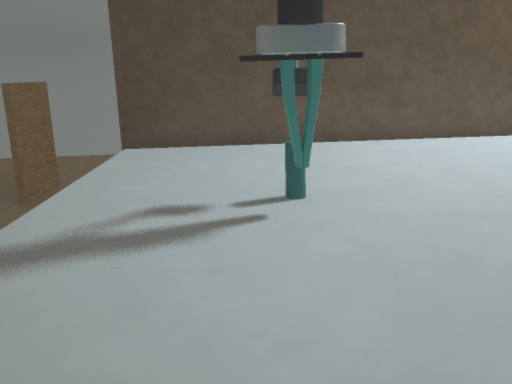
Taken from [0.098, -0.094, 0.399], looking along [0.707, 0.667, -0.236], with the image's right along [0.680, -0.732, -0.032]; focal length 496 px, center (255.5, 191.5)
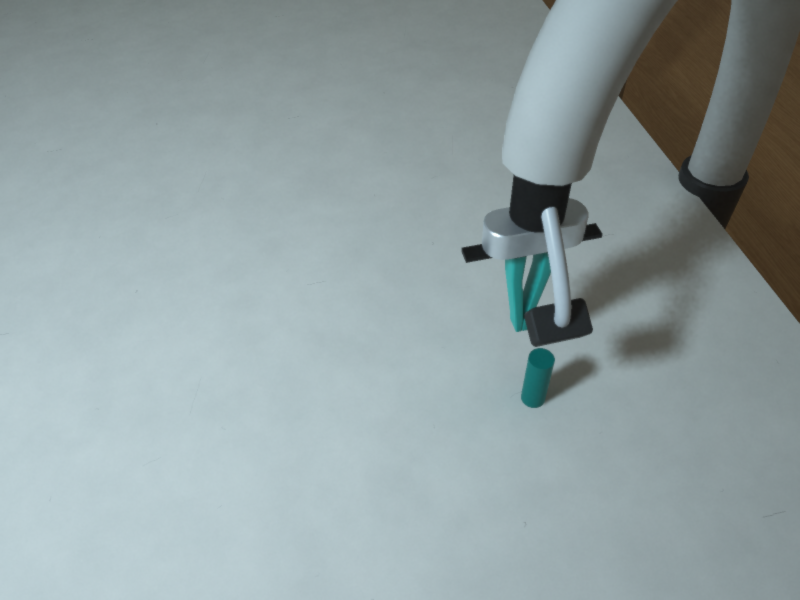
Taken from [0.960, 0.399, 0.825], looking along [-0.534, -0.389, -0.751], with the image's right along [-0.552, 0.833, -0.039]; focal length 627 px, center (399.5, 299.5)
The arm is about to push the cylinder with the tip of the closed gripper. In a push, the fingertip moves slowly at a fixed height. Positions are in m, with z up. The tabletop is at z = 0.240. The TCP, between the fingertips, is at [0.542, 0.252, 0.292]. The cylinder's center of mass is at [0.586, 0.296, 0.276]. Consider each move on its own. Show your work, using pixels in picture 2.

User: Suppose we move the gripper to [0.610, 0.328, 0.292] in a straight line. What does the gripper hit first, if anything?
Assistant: Path of the gripper's tip: [518, 323] to [557, 401]
Height above the table: 0.052 m to 0.052 m
After 0.040 m, a finger hits the cylinder at [536, 348].
Answer: The cylinder

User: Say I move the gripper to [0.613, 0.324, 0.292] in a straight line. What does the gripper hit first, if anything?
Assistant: Path of the gripper's tip: [518, 323] to [552, 401]
Height above the table: 0.052 m to 0.052 m
After 0.040 m, a finger hits the cylinder at [535, 360].
Answer: The cylinder
